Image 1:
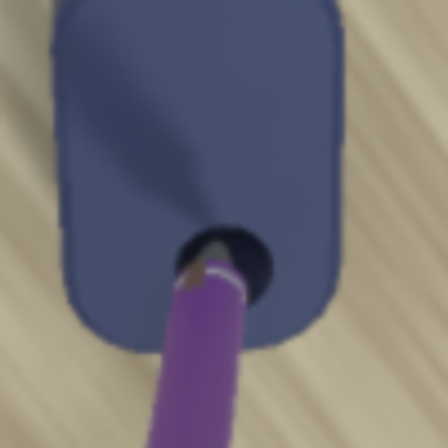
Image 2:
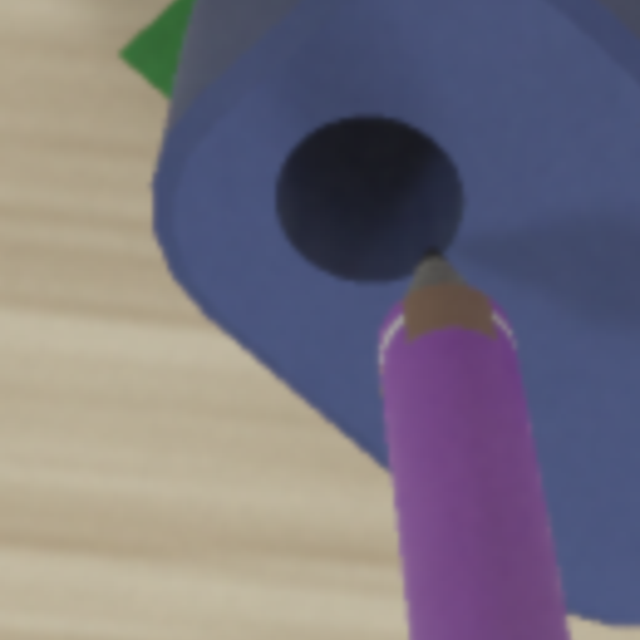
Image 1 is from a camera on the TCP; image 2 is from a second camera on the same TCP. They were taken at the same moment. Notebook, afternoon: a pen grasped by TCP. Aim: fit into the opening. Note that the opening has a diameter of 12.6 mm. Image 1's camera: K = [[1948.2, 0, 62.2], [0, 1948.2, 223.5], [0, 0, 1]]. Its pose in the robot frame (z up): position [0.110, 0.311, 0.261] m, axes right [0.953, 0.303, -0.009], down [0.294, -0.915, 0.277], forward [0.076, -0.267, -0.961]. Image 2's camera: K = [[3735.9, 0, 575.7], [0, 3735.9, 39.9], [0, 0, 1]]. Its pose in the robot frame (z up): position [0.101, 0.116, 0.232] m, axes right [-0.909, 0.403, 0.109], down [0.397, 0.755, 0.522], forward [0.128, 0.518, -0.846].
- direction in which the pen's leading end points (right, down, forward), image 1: [0.13, -0.42, 0.90]
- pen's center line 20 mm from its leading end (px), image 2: (451, 382)
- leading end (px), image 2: (432, 252)
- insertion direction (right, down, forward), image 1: [0.00, -0.43, 0.91]
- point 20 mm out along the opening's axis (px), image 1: (236, 346)

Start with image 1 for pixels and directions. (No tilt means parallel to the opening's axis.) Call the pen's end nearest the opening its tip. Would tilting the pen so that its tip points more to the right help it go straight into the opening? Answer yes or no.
no

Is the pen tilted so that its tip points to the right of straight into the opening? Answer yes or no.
yes
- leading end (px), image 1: (218, 238)
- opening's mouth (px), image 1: (223, 270)

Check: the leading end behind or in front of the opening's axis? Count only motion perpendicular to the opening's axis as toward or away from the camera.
in front

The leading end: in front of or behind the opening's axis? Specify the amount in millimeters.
5.2 mm in front
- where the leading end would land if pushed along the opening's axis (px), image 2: (432, 242)
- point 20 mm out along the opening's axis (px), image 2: (352, 351)
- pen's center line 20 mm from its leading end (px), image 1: (207, 313)
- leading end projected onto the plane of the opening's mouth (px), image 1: (217, 233)
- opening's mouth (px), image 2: (369, 200)

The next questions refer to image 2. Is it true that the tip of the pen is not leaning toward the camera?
Yes

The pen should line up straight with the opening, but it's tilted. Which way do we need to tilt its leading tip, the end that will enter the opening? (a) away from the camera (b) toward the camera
b
